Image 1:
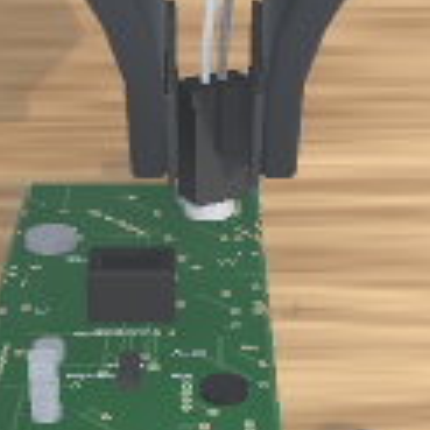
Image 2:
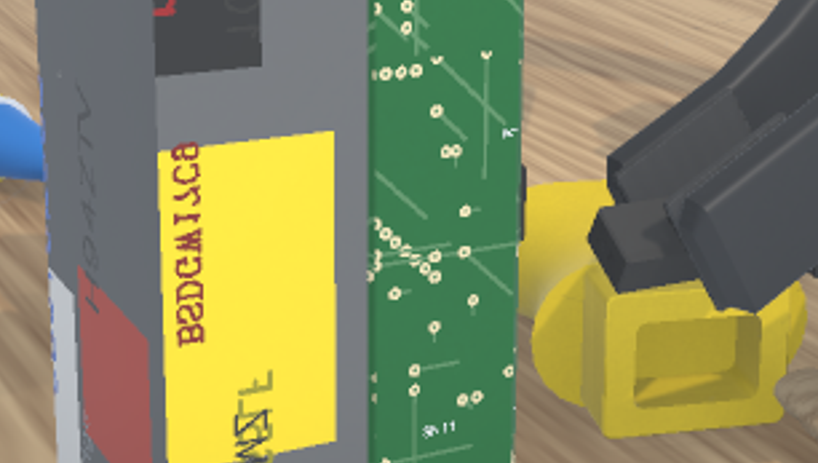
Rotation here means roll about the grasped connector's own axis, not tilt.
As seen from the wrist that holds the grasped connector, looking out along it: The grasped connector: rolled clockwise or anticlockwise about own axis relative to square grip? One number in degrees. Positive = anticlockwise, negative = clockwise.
30

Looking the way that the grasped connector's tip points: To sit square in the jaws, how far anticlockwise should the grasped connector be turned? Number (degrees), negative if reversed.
-30

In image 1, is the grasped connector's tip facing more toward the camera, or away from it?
Away
